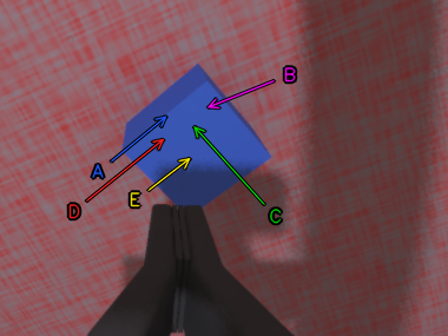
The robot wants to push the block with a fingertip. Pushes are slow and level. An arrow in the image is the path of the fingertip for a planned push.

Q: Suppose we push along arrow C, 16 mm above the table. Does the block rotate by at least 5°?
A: Yes.
